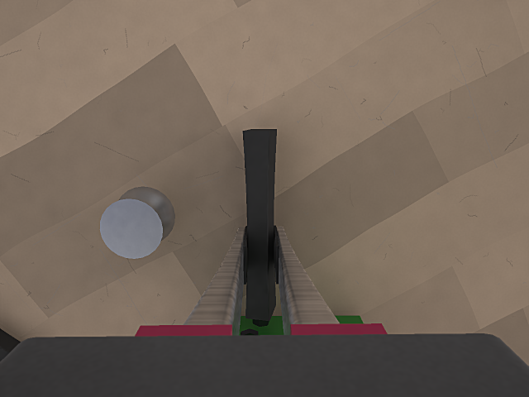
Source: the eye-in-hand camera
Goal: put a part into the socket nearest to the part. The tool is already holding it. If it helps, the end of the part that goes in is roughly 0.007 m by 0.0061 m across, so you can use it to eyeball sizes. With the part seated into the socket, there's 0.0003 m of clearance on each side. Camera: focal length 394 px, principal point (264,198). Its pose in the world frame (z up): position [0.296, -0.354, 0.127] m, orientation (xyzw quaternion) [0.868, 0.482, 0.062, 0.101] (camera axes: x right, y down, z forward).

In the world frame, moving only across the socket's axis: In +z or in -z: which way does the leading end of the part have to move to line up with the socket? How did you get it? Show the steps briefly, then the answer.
Move right ≈ -4.6 mm, along [0.53, 0.85, -0.02]
Move away from the camera ≈ -5.0 mm, along [-0.01, -0.01, -1.00]
z: -4.6 × -0.02 + -5.0 × -1.0 = 5.1 mm
Answer: +z

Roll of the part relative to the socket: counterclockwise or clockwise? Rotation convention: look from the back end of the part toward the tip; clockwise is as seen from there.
Clockwise

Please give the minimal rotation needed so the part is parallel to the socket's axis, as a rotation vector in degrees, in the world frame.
[0, 1, 0]

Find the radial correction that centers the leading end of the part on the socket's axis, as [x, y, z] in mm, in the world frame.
[-2.4, -3.8, 5.1]

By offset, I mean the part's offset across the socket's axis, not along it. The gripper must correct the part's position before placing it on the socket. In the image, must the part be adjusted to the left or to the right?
To the left

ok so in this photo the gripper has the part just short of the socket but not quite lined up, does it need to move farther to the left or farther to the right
farther to the left

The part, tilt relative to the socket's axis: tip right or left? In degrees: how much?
0°

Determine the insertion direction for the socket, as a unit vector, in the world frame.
[0.85, -0.53, 0.00]

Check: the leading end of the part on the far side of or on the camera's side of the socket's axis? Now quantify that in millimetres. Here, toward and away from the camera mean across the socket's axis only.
Far side, 5.0 mm

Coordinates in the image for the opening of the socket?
(249,334)

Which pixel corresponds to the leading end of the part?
(261,322)

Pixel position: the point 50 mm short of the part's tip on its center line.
(260,197)

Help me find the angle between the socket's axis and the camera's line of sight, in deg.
57°

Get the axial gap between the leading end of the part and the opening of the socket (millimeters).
1.9 mm

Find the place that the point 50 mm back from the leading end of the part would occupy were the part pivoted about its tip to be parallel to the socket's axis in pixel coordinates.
(261,198)

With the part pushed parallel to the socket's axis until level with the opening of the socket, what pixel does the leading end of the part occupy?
(261,326)
